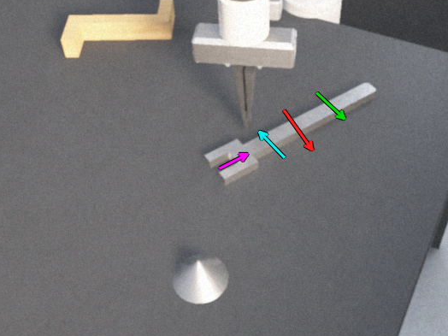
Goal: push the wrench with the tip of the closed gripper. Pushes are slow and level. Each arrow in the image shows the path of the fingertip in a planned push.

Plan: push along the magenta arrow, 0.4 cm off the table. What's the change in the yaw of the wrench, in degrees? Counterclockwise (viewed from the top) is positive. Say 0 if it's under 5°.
0
